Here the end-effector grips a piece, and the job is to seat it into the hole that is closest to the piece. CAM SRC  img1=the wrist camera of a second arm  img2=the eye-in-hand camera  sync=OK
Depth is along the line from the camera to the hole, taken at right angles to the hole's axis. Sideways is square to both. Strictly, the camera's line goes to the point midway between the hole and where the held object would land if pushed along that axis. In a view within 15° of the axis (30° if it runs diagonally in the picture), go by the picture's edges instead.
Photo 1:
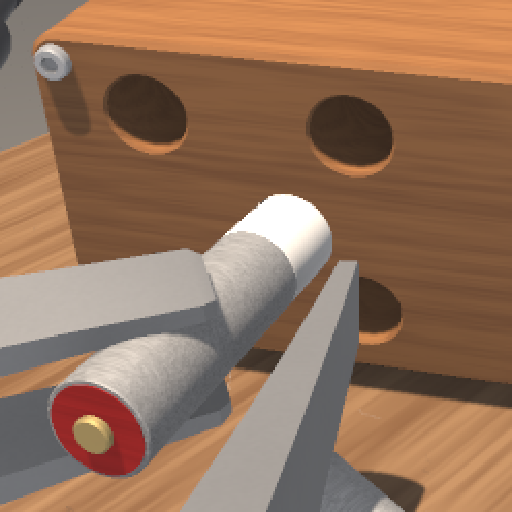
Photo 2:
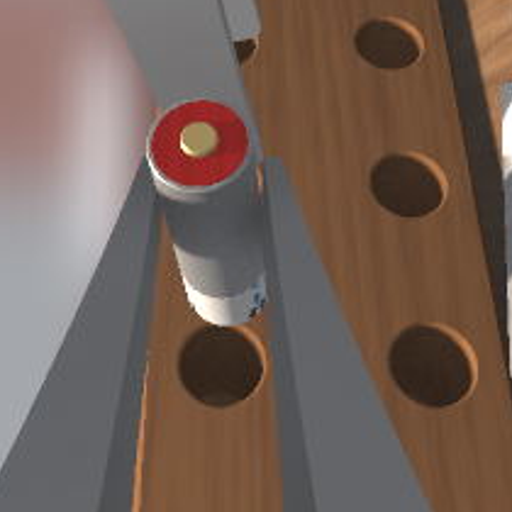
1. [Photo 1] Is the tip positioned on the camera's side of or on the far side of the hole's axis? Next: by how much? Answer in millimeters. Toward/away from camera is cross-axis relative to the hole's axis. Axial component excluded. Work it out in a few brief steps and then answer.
Photo 1: tip at (293, 233), hole at (350, 136)
Photo 2: tip at (229, 285), hole at (221, 362)
Let g be the gap along the axis, d the offset away from photo 1's camera, and s the offset to the right in photo 1
s ≈ 0.7 mm
In photo 1 it looks 17.9 mm out along the axis: 0.58 g + 0.82 d = 17.9
In photo 2 it looks 12.5 mm out along the axis: 0.4 g - 0.45 d + 0.8 s = 12.5
Solving: g = 30.3 mm, d = 0.4 mm
=> far side, 0.4 mm

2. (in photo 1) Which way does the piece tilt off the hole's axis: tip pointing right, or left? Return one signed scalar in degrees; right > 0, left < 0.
8

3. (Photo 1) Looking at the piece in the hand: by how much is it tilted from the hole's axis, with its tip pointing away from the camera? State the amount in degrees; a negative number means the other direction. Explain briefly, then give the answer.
If it were straight, the piece would be seen about 41° from end-on
It's seen about 40° from end-on
Its back end leans 41 - 40 = 1° towards the camera, so its tip points away from the camera
=> 1
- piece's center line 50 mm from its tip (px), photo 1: (97, 431)
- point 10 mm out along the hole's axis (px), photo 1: (332, 164)
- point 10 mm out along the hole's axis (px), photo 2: (222, 339)
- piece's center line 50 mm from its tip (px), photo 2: (199, 142)
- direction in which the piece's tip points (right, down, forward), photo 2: [0.07, 0.60, 0.80]
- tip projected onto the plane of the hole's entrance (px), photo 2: (225, 361)
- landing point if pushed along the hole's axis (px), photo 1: (352, 140)
